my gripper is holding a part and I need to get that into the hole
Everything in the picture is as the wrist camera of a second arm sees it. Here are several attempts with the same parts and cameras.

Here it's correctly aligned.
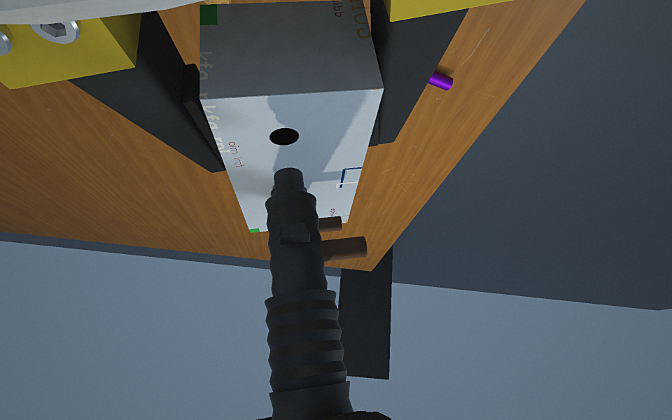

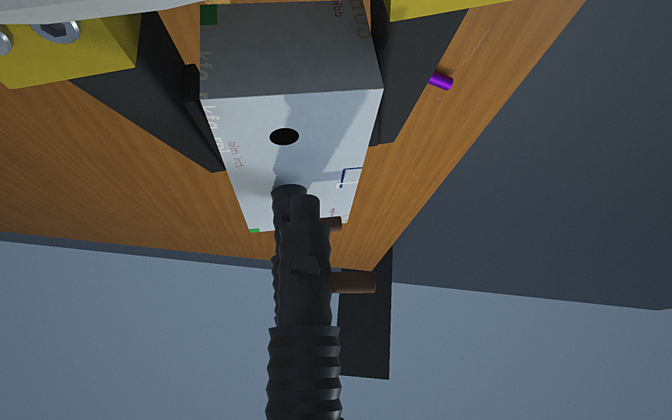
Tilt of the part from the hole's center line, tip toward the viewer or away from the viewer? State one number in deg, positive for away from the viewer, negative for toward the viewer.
-1
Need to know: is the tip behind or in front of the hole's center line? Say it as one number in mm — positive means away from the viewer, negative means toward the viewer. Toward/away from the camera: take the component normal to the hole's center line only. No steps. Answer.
1.5
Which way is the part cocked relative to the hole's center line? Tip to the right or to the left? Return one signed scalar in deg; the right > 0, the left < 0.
6
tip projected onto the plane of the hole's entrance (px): (298, 140)

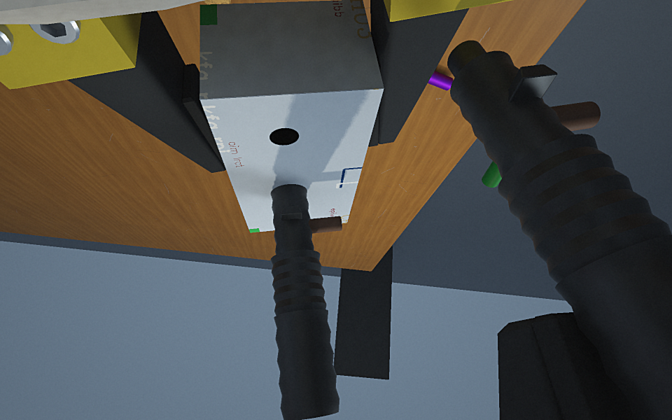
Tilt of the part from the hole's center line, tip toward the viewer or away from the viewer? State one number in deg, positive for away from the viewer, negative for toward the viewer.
7
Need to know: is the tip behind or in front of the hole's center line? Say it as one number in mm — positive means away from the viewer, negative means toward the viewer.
-9.7
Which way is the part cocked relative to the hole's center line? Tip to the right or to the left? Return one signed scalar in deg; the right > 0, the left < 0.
-9
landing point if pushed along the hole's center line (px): (460, 48)

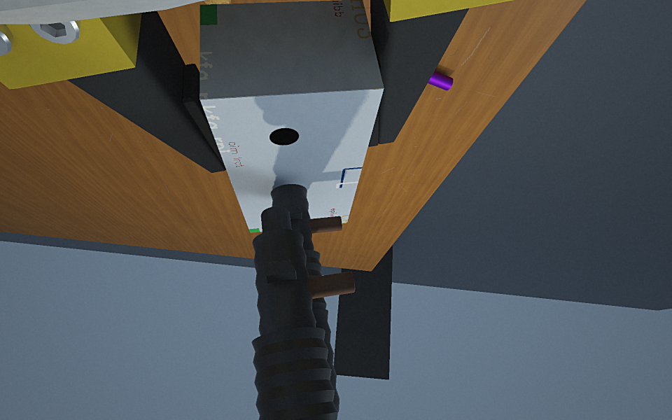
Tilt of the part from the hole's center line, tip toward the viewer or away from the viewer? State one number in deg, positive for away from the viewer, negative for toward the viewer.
6
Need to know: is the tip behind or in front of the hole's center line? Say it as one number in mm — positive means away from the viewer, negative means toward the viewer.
3.6
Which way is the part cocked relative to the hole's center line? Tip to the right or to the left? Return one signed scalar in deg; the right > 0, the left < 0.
-2
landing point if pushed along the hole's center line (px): (269, 149)

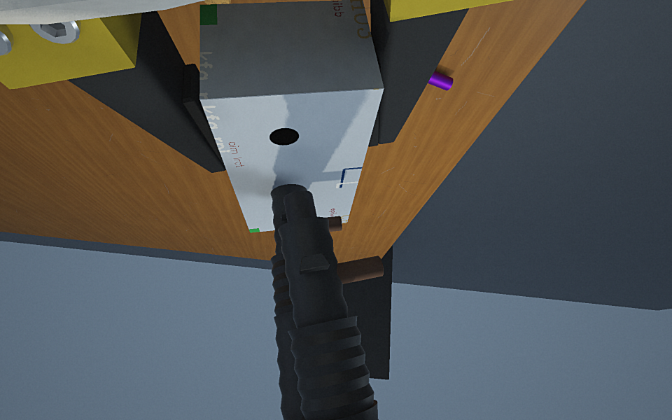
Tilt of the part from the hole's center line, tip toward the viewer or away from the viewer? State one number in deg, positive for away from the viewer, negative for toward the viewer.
-5
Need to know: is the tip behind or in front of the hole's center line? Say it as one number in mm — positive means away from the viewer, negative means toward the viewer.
0.6
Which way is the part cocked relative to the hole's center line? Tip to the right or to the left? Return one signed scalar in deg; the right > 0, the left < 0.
-4
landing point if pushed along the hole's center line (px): (291, 138)

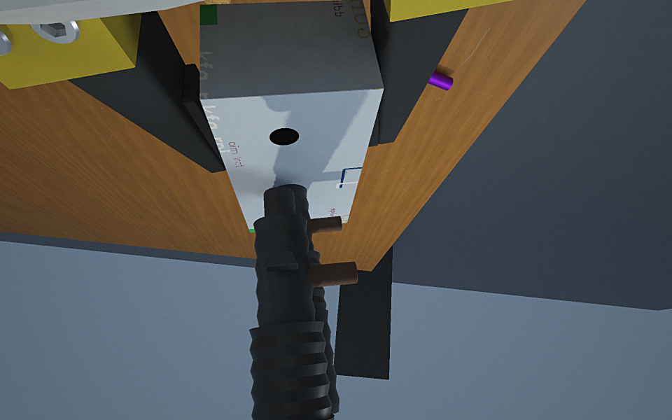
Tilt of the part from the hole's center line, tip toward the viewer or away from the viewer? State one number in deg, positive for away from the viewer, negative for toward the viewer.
-3
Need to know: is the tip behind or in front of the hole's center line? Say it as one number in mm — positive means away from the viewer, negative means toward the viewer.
-1.0
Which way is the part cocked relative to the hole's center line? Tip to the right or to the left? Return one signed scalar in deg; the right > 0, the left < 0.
1
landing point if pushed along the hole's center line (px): (273, 134)

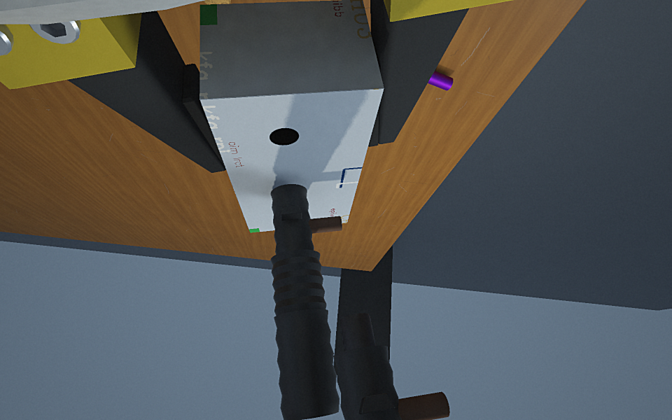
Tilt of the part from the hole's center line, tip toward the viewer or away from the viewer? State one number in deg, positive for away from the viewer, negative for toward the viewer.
6
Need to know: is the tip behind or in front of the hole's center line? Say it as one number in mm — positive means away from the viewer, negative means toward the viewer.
5.4
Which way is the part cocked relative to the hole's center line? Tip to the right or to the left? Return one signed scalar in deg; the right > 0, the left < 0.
-1
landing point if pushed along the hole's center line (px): (328, 149)

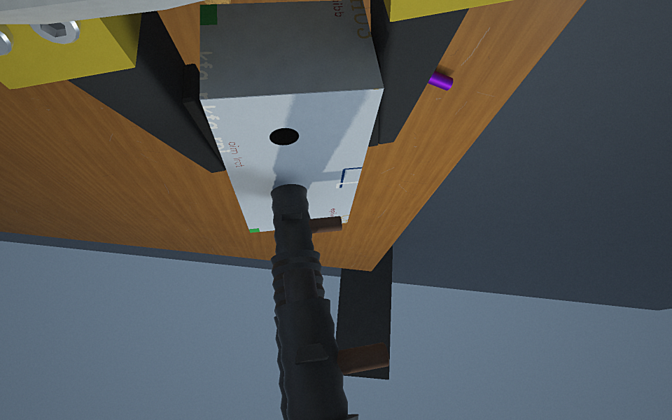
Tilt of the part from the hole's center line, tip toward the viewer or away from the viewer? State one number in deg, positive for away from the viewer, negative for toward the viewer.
2
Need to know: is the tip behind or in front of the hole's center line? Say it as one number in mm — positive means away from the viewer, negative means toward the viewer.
1.8
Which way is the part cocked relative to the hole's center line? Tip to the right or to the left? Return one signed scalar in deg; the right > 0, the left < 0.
-2
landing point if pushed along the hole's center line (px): (285, 142)
